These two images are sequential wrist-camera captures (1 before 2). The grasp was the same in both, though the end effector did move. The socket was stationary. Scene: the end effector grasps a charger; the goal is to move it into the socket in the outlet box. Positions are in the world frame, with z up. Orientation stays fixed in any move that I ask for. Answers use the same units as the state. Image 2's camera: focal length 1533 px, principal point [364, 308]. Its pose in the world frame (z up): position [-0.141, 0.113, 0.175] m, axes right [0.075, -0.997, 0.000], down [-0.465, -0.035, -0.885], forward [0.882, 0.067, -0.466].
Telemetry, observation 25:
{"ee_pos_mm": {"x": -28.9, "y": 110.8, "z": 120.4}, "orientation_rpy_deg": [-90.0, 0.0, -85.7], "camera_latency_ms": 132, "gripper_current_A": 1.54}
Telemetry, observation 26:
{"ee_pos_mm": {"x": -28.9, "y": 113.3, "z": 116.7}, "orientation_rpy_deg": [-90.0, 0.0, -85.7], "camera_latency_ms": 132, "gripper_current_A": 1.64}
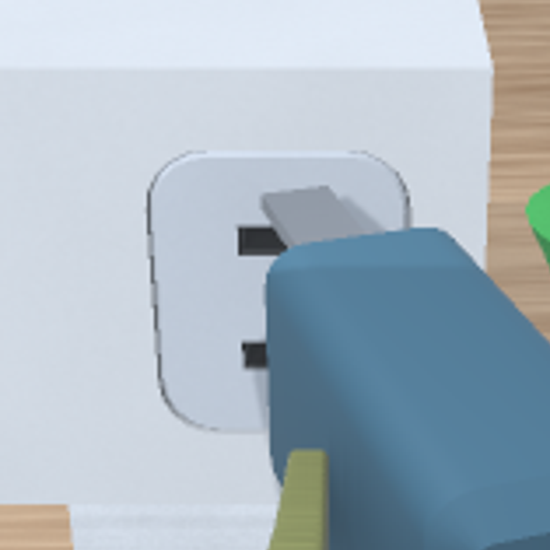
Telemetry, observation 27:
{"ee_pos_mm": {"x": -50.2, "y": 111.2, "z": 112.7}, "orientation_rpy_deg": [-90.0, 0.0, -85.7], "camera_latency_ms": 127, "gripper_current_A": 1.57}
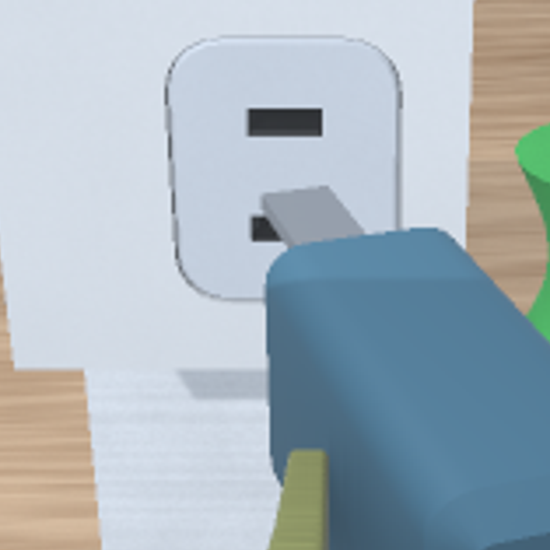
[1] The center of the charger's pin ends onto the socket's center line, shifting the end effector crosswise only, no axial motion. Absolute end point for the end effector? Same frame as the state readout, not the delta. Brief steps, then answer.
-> Now at {"x": -50.2, "y": 111.2, "z": 112.7}
Move by {"x": -0.2, "y": 2.2, "z": -2.9}
x: -50.2 - 0.2 = -50.4
y: 111.2 + 2.2 = 113.4
z: 112.7 - 2.9 = 109.8
So: {"x": -50.4, "y": 113.4, "z": 109.8}
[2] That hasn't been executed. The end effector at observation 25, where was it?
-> {"x": -28.9, "y": 110.8, "z": 120.4}
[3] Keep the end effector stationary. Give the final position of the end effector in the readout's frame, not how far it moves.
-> {"x": -50.2, "y": 111.2, "z": 112.7}
